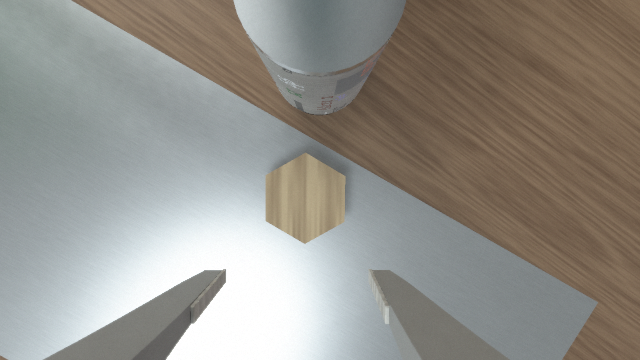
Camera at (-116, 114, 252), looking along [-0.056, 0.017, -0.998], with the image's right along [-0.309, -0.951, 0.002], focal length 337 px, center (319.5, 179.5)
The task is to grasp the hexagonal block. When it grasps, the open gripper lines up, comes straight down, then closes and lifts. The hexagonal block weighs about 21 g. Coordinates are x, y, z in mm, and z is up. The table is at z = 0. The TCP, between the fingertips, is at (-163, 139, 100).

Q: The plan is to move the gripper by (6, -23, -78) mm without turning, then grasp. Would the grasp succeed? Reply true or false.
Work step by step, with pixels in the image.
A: Open fingertips: (286, 218) and (381, 218)
Their height above the table: 22 mm
Way in: clear.
Between the pads: nothing. They close 9 mm short of it.
Answer: false

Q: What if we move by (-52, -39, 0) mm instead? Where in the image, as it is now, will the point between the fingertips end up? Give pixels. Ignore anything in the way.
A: (411, 353)

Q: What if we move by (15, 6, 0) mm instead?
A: (274, 248)

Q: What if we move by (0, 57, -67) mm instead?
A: (222, 266)

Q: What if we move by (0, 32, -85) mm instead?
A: (262, 248)
